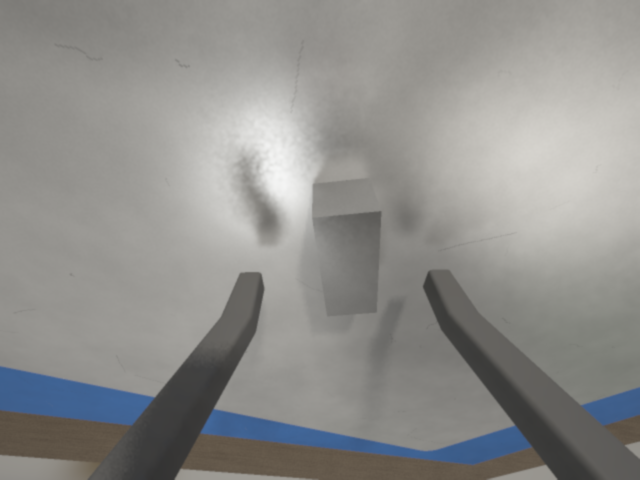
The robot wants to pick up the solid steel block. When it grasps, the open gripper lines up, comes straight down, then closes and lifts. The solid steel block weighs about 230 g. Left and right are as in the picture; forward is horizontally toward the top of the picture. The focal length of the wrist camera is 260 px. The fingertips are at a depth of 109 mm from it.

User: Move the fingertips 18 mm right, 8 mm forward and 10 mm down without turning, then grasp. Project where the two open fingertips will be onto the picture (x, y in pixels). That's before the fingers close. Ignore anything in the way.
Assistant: [307, 252] and [464, 250]

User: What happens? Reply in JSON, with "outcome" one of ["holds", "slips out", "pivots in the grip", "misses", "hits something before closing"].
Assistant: {"outcome": "holds"}
